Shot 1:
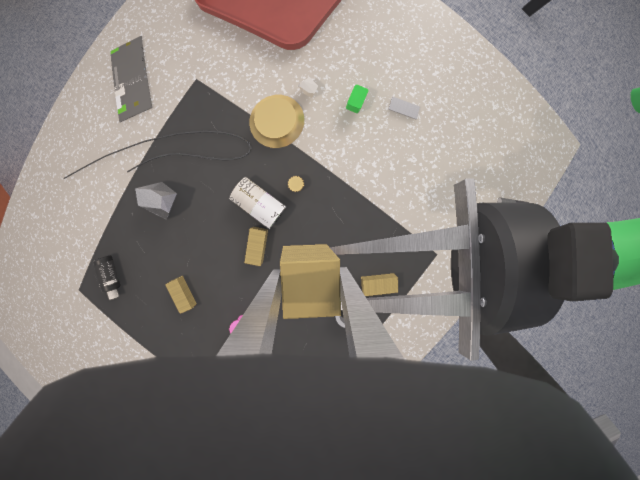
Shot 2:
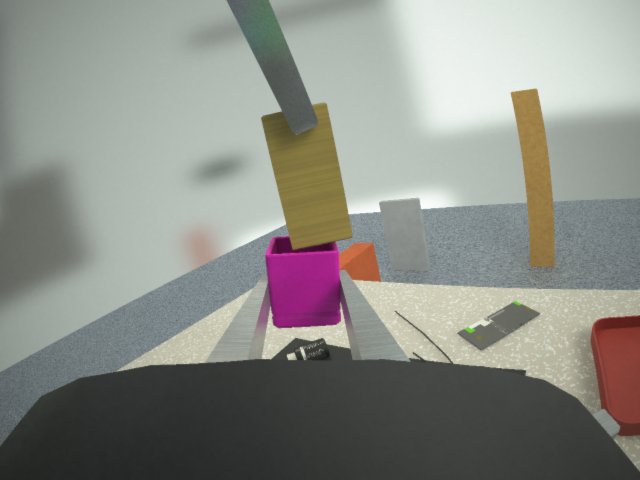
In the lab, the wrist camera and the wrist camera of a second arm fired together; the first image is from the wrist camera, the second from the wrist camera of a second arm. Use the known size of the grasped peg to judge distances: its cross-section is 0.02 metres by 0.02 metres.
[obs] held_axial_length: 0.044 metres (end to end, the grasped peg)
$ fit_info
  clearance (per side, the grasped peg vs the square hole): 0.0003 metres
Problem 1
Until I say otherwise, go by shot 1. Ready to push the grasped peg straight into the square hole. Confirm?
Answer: No. Tilt the grasped peg's back end 5° left and 9° toward the top of the picture, pivoting on its tip. Move the grasped peg 2 mm right and 7 mm toward the bottom of the picture. Then push it straight in.
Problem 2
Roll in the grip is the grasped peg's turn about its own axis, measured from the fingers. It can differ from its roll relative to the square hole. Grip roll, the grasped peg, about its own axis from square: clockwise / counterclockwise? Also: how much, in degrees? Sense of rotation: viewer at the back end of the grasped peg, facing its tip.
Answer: 0°
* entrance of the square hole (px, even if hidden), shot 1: [309, 280]
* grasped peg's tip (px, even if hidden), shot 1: [305, 266]
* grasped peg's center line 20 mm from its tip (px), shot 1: [307, 275]
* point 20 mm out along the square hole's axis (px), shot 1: [307, 284]
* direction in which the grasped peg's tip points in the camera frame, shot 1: [-0.08, -0.11, 0.99]
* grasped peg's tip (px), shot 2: [321, 235]
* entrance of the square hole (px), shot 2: [302, 243]
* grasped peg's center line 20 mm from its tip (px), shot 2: [309, 179]
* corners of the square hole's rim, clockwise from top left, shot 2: [275, 237], [329, 234], [333, 250], [270, 254]
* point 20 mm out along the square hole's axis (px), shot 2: [298, 186]
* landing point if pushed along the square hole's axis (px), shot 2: [321, 241]
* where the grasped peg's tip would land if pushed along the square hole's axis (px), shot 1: [305, 266]
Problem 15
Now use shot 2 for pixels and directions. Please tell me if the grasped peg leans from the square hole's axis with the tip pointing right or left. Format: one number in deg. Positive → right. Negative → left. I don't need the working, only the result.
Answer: 9
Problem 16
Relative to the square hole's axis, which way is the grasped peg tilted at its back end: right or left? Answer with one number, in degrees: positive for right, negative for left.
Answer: -9
